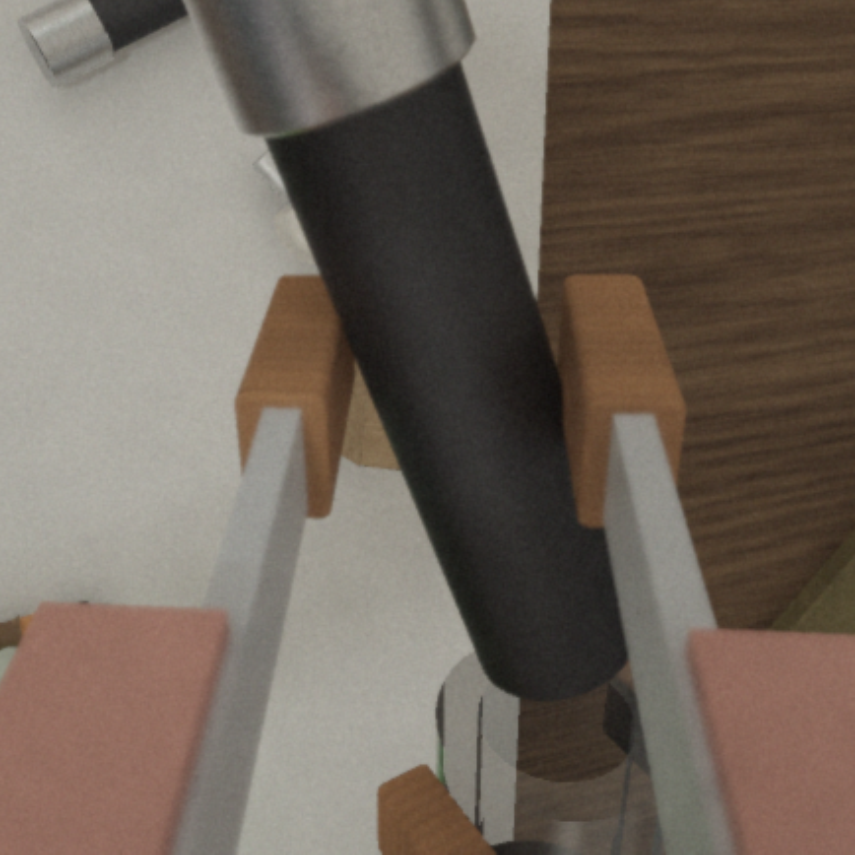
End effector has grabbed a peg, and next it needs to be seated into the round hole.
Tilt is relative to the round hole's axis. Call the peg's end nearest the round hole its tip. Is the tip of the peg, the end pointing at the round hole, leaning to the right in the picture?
Yes
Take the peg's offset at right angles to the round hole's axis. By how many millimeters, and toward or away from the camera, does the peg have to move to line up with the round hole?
6 mm away from the camera.
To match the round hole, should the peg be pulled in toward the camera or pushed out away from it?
Pushed out
